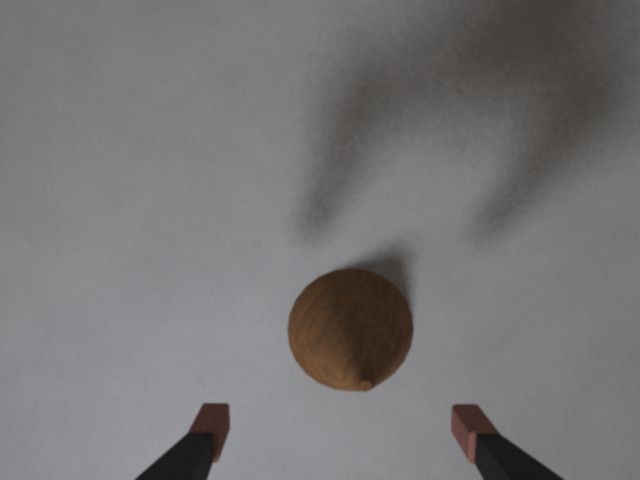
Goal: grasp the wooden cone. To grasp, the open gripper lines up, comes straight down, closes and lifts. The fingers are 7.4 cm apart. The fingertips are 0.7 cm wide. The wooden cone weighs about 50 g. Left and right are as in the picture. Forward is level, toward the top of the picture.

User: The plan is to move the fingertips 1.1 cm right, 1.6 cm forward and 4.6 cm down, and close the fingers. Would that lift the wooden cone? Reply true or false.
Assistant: false

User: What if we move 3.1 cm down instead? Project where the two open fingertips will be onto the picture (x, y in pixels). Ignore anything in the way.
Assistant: [244, 378] and [427, 379]

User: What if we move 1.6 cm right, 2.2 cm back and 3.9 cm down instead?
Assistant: [287, 419] and [458, 420]

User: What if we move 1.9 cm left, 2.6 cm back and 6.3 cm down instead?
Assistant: [215, 403] and [368, 404]

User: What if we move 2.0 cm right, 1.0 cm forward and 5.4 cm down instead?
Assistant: [295, 336] and [458, 337]

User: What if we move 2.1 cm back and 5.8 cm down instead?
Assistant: [253, 397] and [409, 398]
